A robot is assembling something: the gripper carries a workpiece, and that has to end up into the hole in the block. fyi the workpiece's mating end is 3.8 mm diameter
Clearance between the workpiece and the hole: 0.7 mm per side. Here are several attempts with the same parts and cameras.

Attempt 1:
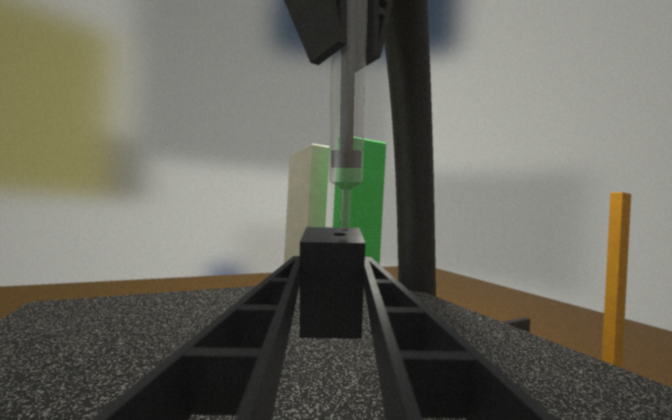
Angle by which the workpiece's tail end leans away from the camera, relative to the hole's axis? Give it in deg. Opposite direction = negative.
-1

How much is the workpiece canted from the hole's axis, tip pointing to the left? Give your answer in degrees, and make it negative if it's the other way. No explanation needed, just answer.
0

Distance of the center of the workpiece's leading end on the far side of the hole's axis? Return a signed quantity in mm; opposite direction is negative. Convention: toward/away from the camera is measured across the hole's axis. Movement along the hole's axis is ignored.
-2.1

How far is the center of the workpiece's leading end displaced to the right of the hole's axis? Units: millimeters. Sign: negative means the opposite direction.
+1.9

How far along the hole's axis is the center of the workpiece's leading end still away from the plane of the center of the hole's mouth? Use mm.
2.2 mm

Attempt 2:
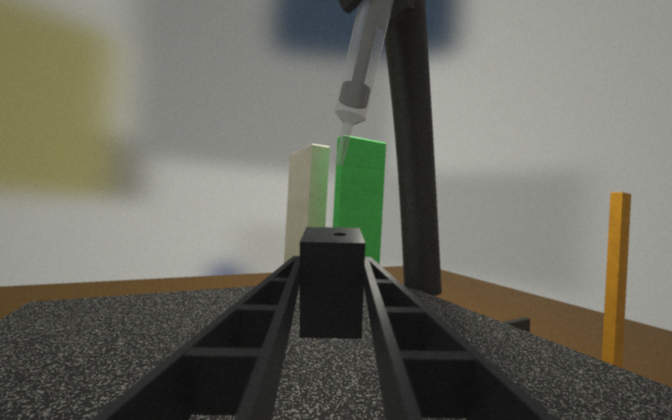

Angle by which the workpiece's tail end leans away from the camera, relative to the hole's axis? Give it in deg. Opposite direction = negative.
+6

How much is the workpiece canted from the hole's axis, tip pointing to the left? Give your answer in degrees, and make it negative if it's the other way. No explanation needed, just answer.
+12

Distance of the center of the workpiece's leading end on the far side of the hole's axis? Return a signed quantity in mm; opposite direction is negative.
+2.8

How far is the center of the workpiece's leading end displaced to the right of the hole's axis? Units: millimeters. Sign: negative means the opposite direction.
-1.0

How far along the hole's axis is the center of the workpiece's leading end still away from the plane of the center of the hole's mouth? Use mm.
26.4 mm

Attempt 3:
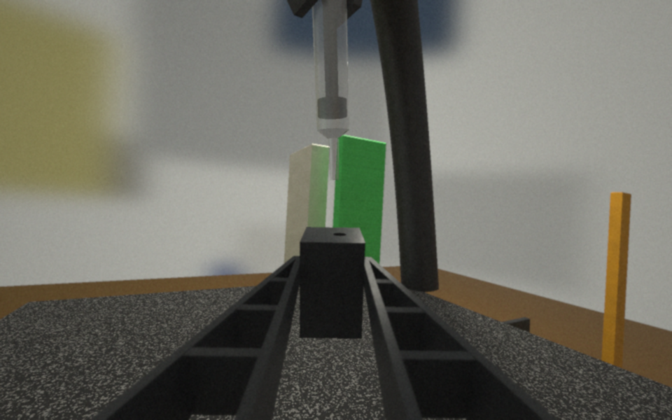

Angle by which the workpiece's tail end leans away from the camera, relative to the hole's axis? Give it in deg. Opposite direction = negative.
0

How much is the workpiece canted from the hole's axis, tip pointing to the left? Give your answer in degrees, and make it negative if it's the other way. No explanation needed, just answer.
-3

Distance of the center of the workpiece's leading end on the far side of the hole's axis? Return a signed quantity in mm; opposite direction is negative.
+3.2

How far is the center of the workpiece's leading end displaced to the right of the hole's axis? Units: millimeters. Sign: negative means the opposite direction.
-2.5

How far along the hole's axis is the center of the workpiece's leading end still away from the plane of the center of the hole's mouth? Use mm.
20.5 mm

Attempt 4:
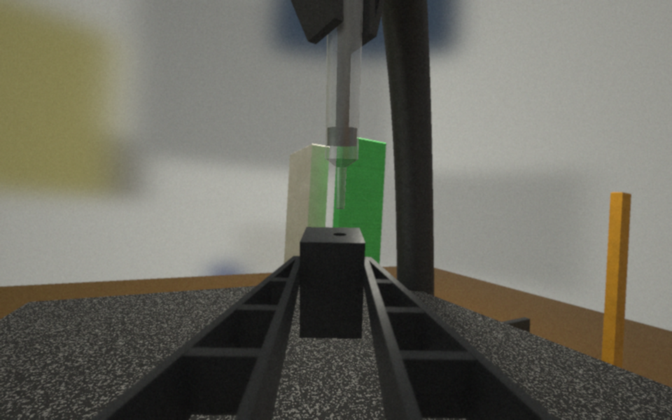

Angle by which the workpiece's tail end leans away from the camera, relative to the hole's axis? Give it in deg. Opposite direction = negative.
0

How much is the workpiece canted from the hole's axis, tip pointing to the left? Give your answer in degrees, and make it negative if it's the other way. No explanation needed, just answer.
0

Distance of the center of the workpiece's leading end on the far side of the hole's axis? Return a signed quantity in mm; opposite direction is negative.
0.0

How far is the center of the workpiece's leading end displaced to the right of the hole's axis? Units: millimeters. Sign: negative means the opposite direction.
0.0

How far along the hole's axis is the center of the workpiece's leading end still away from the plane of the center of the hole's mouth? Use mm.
10.1 mm

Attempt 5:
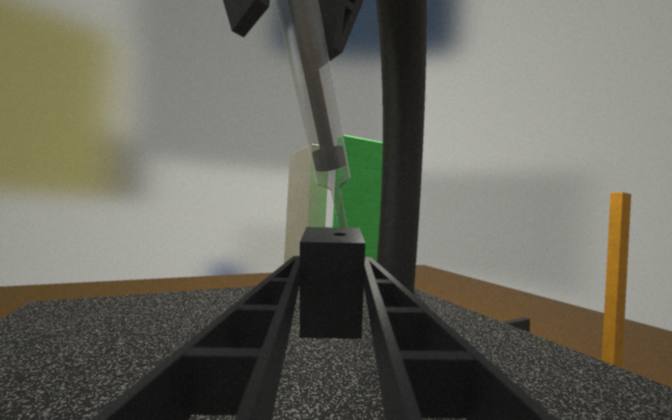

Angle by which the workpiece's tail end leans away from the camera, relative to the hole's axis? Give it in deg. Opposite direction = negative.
-13

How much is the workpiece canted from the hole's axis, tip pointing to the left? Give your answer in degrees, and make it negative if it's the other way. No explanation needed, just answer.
-12

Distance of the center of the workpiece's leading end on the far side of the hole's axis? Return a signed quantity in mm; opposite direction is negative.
-1.7

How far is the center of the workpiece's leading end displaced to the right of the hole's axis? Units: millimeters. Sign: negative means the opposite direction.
+1.2

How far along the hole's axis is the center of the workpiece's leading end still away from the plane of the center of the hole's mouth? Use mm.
3.4 mm
